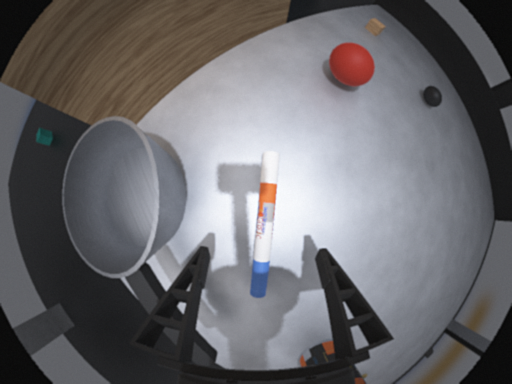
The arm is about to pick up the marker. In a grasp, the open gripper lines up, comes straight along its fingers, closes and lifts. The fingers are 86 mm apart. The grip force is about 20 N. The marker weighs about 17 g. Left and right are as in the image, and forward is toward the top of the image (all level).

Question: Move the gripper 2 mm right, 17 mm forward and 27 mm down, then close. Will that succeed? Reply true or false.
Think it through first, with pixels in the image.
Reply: Open fingertips: (217, 225) and (309, 227)
Their height above the table: 10 mm
Way in: clear.
The fingers overlap it by 12 mm from their tips.
Width at the pads: 15 mm
Once gripped, the pads press on it about 5° from head-on.
Weight: about 17 g
Center of mass: (264, 229)
The pads can hold that.
Answer: true

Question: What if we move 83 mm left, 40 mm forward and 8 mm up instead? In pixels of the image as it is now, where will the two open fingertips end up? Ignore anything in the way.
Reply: (119, 199) and (208, 205)

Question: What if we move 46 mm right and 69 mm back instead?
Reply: (266, 320) and (350, 310)

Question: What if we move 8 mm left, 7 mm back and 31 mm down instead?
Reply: (209, 248) and (297, 251)

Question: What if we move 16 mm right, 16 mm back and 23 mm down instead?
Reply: (233, 261) and (322, 260)
